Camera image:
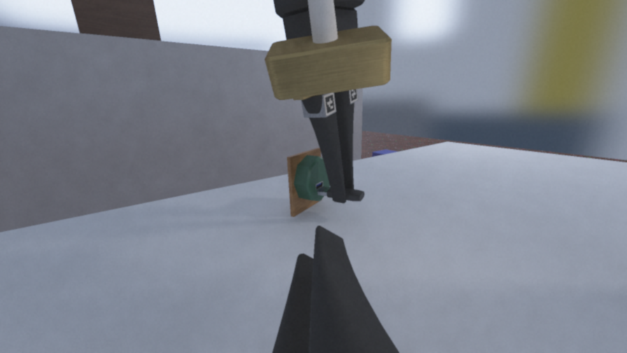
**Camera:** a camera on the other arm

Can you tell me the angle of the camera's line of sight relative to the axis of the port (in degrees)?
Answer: 59

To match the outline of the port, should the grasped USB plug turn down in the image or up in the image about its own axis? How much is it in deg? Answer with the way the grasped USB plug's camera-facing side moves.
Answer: Hard to tell from this view: probably between 29° up and 12° down. A closer look or another angle would help.

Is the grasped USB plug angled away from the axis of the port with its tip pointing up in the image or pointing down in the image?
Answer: Down

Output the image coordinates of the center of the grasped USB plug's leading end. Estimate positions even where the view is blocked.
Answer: (320, 190)

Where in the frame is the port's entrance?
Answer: (319, 185)

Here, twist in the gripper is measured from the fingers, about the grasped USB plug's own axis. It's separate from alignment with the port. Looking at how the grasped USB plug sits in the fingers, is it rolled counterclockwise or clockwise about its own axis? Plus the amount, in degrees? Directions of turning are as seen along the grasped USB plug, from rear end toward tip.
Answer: Can't tell exactly from this view: somewhere between 29° clockwise and 12° counterclockwise. A closer look or another angle would help.

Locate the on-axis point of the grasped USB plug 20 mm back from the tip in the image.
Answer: (336, 192)

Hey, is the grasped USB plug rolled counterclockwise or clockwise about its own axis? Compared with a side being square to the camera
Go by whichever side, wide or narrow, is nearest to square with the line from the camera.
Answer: Counterclockwise

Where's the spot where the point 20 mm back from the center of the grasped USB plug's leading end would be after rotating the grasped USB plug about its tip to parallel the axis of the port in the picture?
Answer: (336, 193)
